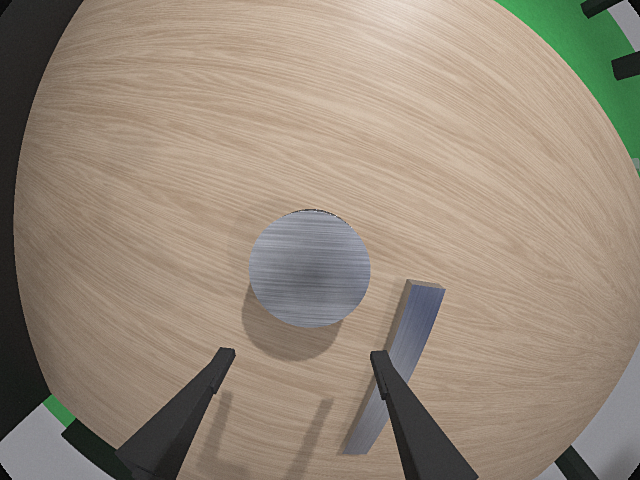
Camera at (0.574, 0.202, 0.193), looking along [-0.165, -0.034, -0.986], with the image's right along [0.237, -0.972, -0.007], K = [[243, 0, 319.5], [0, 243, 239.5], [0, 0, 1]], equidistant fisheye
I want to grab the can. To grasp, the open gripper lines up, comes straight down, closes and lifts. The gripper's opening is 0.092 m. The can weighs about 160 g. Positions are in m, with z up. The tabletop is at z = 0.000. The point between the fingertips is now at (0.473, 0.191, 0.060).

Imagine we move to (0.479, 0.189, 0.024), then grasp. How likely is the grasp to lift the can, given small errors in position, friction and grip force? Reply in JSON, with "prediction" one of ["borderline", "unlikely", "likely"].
{"prediction": "unlikely"}

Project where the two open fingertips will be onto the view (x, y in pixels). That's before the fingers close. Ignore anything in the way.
(252, 321) and (367, 322)

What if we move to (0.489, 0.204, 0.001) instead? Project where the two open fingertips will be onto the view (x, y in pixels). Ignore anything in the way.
(244, 295) and (349, 296)

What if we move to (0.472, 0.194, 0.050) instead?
(236, 344) and (363, 346)

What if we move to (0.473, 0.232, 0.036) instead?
(198, 319) and (312, 326)

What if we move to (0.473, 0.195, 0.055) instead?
(232, 346) and (363, 349)
